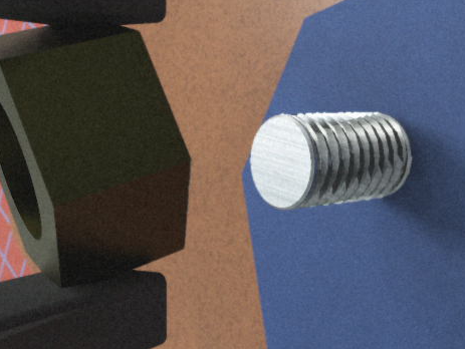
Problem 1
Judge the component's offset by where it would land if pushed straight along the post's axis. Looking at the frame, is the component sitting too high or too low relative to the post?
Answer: Too high

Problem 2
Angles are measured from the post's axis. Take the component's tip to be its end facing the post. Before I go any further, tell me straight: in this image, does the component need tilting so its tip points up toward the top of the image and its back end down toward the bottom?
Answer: No

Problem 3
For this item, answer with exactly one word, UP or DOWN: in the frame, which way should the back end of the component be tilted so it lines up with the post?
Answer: UP

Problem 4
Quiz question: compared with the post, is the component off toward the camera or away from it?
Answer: Toward it

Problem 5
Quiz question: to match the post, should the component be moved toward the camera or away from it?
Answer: Away from it

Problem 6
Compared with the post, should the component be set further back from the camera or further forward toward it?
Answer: Further back

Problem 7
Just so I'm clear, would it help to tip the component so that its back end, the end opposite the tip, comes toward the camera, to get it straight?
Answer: Yes
